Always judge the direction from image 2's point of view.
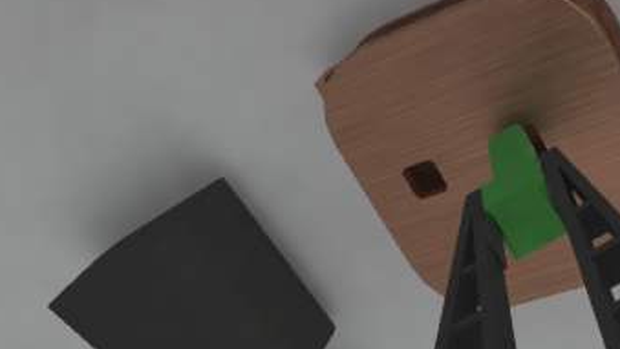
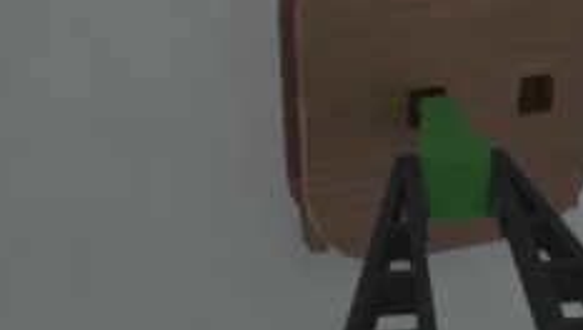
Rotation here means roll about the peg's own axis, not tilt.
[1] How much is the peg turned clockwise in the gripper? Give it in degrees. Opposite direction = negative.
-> 0
